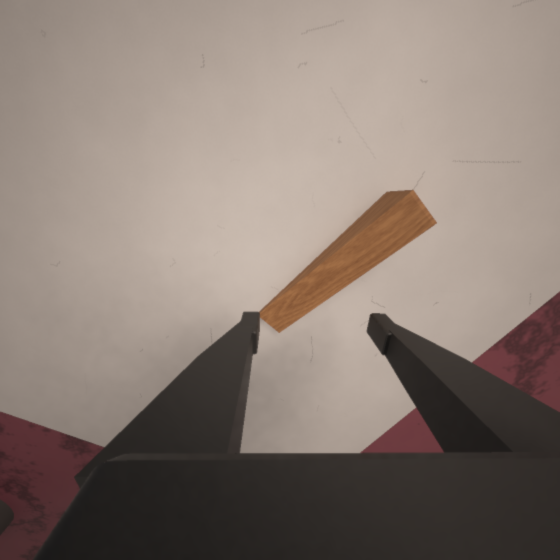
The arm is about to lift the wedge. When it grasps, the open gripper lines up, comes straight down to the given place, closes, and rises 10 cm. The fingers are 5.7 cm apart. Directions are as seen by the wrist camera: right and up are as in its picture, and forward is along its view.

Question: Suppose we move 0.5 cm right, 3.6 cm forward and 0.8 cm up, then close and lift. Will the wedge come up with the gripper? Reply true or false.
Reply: false

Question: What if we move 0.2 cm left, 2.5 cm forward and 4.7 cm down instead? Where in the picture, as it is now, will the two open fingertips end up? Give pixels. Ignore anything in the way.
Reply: (260, 387) and (348, 387)

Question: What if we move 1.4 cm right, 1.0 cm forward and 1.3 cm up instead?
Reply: (286, 295) and (385, 297)
